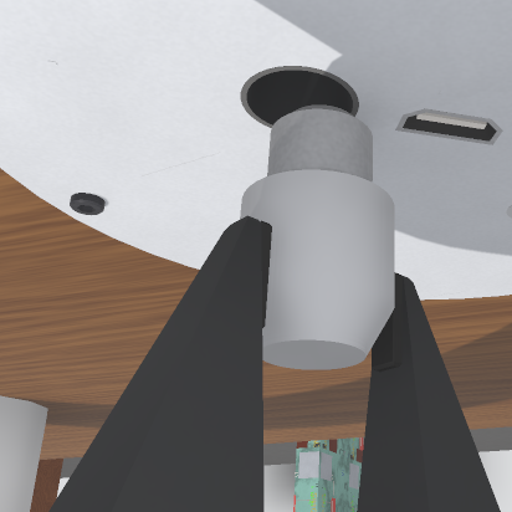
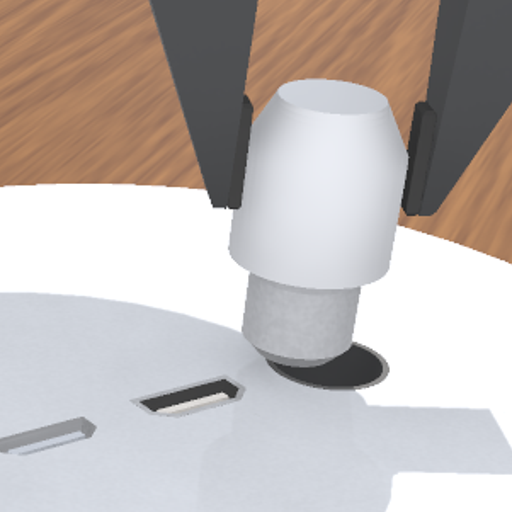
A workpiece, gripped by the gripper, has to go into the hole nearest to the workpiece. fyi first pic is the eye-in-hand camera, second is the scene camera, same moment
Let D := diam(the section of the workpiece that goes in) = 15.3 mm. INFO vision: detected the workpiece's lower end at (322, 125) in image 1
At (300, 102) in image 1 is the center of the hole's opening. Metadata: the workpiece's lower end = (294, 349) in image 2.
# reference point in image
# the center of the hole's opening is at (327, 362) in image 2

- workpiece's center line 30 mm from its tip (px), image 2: (326, 141)
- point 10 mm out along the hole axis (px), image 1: (296, 161)
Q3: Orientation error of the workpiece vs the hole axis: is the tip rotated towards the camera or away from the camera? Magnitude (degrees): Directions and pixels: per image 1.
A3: 0°
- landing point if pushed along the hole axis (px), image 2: (292, 359)
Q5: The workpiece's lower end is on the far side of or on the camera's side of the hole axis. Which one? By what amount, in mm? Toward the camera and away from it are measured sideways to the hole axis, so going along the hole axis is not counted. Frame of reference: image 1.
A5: far side, 3.3 mm
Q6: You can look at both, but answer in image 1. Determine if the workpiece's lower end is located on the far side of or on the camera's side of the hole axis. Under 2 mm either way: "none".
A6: far side
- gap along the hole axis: 1.5 mm
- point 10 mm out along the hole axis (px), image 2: (337, 296)
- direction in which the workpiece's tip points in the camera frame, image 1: [-0.01, -0.91, 0.41]
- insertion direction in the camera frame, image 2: [-0.05, 0.84, 0.54]
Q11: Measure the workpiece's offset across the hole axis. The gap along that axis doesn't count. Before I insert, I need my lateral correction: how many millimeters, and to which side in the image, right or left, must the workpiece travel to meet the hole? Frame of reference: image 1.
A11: 3.5 mm, left
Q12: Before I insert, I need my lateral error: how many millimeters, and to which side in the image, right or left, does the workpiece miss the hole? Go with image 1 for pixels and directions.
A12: 3.5 mm, right
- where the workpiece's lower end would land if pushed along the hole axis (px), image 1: (323, 116)
